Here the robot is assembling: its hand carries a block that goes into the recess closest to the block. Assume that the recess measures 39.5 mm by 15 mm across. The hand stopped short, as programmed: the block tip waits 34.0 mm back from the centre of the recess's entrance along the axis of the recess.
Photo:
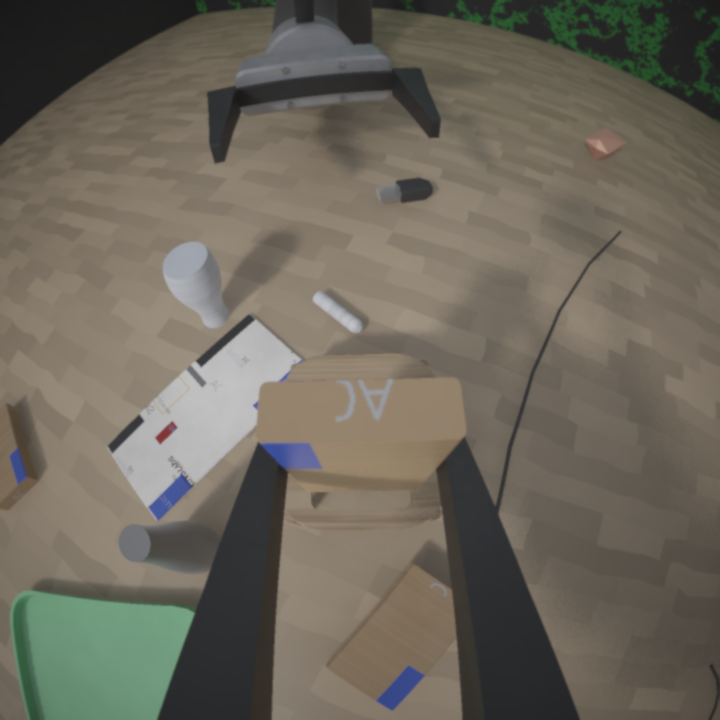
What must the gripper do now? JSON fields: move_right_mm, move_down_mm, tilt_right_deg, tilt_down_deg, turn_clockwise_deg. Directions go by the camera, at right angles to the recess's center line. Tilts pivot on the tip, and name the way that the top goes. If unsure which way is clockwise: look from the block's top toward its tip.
{"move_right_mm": -0.7, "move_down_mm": 0.8, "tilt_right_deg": 0, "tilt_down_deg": 0, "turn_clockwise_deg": 0}
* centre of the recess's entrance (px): (361, 490)
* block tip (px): (362, 473)
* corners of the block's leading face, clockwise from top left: (305, 456), (418, 453), (420, 489), (304, 492)
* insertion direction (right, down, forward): [0.03, 0.45, 0.89]
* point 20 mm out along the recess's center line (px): (360, 483)
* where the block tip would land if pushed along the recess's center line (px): (362, 489)
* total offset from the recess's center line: 1.0 mm
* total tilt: 0.2°
